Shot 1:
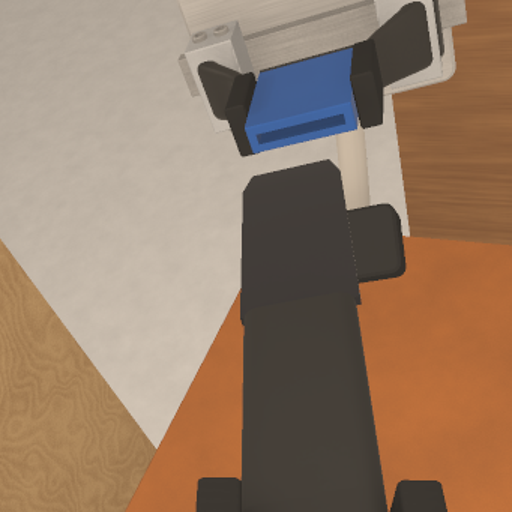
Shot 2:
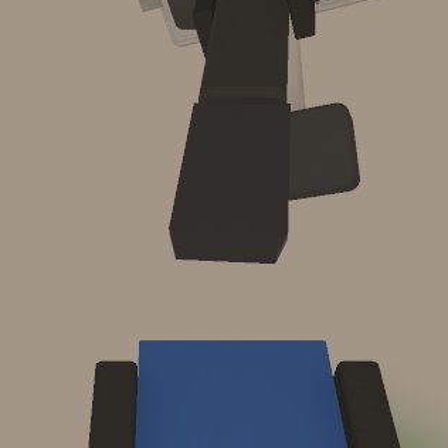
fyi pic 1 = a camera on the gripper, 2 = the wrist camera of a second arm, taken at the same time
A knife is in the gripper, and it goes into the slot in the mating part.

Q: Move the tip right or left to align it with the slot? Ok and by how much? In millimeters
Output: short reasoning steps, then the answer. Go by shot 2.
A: Tip at (224, 259), slot at (230, 354)
Gap along the axis ≈ 26.9 mm
Pushed straight in, it lands at (233, 365)
Its miss has a component of 2.0 px right
Scale that way ≈ 5.57 px/mm
Offset = 2.0 / 5.57 = 0.4 mm
Answer: Left, 0.4 mm
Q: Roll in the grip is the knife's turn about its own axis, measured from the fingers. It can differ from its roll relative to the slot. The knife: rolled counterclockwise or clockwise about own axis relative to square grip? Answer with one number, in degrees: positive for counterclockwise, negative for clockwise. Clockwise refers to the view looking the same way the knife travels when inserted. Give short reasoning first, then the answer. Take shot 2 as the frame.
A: Across its tip, its midline runs from (175, 257) to (275, 262)
Square in the fingers, that would run from (177, 266) to (274, 252)
So it's rolled about 15° counterclockwise
Answer: 15
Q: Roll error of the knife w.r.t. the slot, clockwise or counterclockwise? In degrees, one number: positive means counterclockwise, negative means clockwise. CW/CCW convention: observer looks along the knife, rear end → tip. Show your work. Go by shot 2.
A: Across its tip, its midline runs from (175, 257) to (275, 262)
Matched to the slot, that would run from (175, 254) to (275, 264)
So it's rolled about 4° clockwise
Answer: -4
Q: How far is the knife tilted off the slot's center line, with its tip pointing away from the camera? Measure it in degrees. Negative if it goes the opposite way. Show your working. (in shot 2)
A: Tip at (224, 259)
50 mm back along its center line: (239, 123)
If it were straight, that would be at (213, 122)
The difference has a component of 2.6 px away from the camera
At about 3.24 px/mm, that's 2.6 / 3.24 = 0.8 mm
Its rear end leans asin(0.8 / 50) = 1° that way, so its tip points toward the camera
Answer: -1
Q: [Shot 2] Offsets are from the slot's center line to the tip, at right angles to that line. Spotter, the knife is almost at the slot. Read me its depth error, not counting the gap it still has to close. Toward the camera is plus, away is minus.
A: -3.4 mm
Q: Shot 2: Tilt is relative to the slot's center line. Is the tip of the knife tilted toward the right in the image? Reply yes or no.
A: no
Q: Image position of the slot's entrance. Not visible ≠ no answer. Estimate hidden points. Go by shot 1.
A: (300, 129)
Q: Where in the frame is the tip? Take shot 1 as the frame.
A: (290, 169)
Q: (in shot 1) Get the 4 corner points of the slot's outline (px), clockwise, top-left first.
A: (255, 134), (343, 113), (346, 123), (259, 144)
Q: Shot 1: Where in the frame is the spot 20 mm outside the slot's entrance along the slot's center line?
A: (293, 166)
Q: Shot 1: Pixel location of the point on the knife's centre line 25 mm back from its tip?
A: (294, 222)
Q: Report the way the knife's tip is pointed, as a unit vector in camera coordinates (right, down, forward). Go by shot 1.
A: [0.02, -0.72, 0.70]
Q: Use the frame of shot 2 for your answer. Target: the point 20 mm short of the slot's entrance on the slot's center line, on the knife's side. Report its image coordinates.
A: (224, 272)
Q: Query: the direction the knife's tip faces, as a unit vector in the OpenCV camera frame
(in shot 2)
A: [-0.14, 0.72, -0.69]
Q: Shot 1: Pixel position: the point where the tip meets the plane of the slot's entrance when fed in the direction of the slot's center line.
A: (299, 118)
